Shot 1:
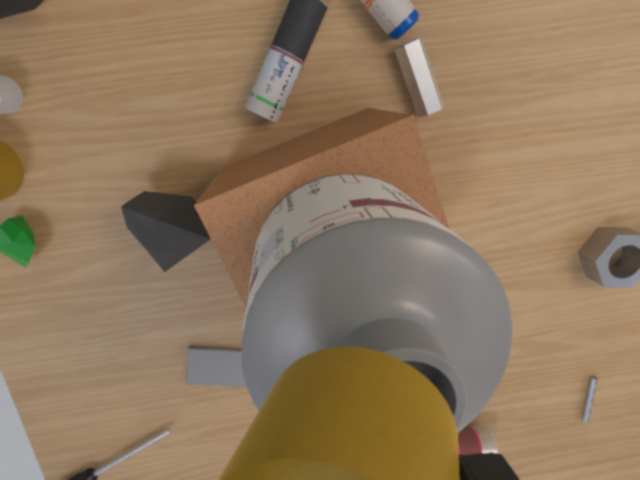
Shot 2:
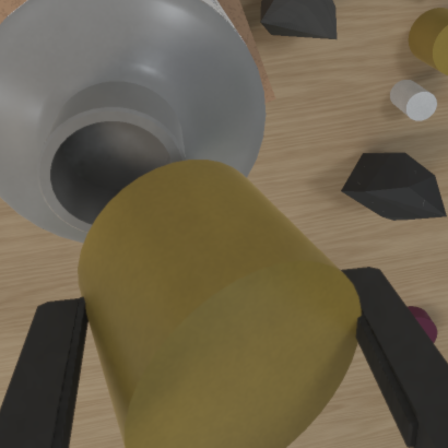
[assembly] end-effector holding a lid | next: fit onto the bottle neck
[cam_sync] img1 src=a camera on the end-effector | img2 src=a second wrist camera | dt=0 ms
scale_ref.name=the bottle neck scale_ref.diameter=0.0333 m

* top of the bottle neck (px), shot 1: (402, 409)
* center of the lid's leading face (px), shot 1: (358, 430)
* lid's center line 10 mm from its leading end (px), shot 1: (348, 467)
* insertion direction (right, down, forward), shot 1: [-0.09, -0.31, 0.95]
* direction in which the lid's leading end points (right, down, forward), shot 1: [0.25, -0.30, 0.92]
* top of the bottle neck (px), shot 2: (112, 176)
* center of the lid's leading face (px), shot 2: (176, 247)
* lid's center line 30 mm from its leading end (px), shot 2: (256, 379)
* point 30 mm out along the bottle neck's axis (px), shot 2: (97, 278)
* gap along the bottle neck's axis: 15 mm
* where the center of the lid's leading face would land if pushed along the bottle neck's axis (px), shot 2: (173, 201)
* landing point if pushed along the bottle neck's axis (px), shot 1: (347, 386)
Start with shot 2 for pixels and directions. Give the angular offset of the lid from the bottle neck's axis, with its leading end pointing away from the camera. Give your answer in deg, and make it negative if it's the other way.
1
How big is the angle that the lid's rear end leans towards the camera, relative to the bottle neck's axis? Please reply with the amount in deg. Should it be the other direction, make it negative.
1
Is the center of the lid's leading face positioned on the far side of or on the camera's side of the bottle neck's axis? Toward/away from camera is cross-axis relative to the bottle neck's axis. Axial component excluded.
far side
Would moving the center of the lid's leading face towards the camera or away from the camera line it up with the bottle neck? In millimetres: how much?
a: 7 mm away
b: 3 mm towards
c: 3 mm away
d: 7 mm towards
d
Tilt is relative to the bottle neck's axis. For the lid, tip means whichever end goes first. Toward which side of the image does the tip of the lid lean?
Left
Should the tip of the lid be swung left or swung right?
It should be swung right.
